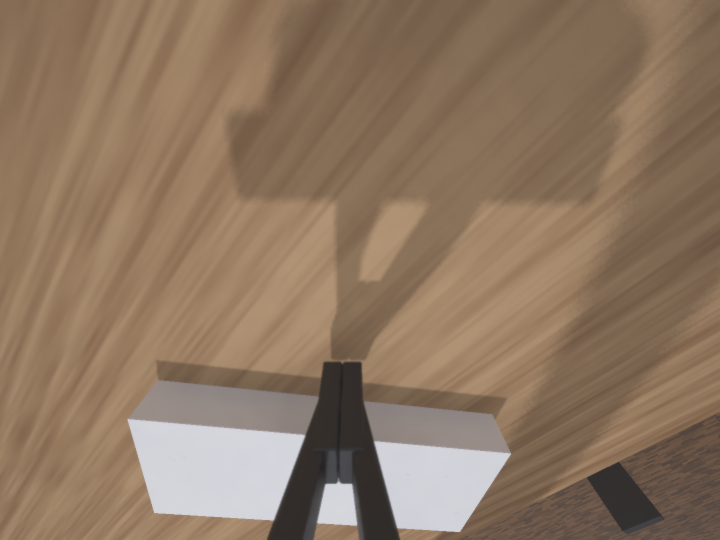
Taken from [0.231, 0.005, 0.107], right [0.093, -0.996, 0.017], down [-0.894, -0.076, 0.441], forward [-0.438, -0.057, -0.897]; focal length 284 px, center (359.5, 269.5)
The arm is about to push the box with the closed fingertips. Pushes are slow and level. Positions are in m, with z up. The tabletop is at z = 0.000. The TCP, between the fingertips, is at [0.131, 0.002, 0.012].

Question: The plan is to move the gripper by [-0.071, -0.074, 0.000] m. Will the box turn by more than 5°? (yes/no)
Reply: yes

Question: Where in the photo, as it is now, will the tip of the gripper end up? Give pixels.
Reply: [462, 474]

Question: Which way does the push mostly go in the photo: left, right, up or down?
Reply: right

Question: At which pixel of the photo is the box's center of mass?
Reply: [323, 463]

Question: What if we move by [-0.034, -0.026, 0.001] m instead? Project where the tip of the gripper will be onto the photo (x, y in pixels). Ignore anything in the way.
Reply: [390, 431]

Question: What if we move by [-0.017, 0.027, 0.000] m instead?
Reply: [282, 399]
